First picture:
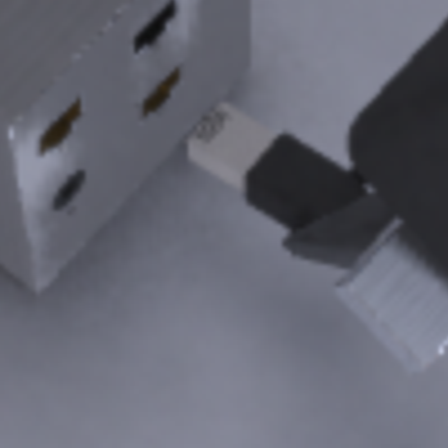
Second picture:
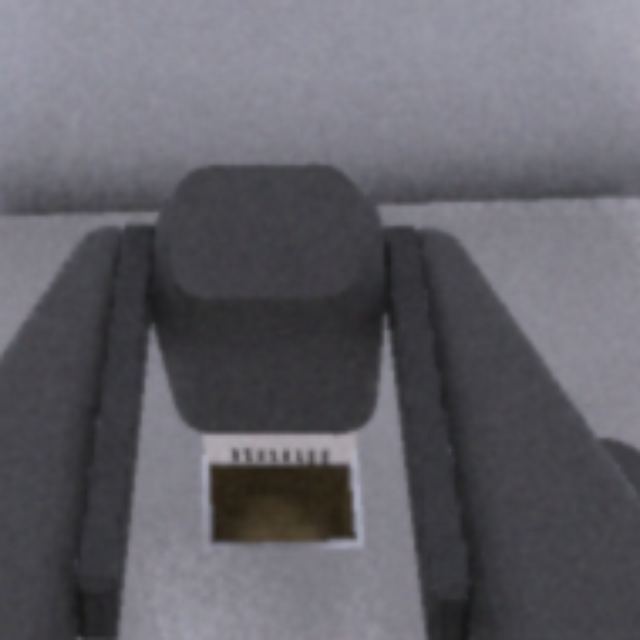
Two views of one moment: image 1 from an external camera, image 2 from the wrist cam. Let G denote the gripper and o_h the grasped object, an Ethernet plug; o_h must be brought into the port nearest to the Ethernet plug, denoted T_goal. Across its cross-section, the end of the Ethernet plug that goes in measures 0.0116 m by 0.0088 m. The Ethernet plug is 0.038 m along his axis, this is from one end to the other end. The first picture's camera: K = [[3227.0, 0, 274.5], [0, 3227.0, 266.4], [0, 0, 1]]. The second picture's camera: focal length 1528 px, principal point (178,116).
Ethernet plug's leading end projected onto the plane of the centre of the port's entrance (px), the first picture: (161,97)
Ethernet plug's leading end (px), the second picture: (280,423)
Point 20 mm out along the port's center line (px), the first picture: (238,148)
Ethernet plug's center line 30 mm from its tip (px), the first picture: (325,204)
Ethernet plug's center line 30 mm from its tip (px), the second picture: (268,279)
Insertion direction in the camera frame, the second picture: [0.04, 0.55, 0.83]
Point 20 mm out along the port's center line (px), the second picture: (285,409)
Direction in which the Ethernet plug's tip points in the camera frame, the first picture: [-0.80, -0.51, 0.33]
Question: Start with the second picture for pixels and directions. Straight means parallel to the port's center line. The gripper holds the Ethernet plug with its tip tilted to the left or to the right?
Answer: The tip is tilted to the right.
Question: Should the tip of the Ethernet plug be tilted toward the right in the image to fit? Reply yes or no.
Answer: no
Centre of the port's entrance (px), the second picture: (281,500)
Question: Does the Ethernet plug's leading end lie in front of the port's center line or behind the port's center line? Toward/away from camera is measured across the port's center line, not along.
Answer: Behind
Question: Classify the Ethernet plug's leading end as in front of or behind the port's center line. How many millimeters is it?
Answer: Behind, 2 mm
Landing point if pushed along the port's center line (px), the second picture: (278,472)
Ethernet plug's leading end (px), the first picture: (204,128)
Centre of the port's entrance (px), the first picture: (160,91)
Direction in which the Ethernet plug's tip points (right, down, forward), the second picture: [0.08, 0.48, 0.87]
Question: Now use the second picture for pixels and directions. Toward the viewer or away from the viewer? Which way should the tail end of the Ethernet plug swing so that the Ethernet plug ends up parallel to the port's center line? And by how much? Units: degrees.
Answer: Away, 5°
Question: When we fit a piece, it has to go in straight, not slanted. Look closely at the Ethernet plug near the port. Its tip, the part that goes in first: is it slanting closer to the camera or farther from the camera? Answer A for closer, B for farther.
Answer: B
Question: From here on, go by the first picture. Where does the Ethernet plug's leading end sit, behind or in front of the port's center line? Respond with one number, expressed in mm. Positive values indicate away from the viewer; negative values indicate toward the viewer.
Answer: 2
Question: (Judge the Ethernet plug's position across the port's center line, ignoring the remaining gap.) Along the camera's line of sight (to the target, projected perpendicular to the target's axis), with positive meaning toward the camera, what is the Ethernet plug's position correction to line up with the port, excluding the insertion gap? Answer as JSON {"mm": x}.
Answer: {"mm": 2}
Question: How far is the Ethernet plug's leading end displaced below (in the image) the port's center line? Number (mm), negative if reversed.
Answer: 1
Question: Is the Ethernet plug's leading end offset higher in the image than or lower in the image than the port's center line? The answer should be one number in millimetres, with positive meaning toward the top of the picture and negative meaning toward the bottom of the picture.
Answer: -1
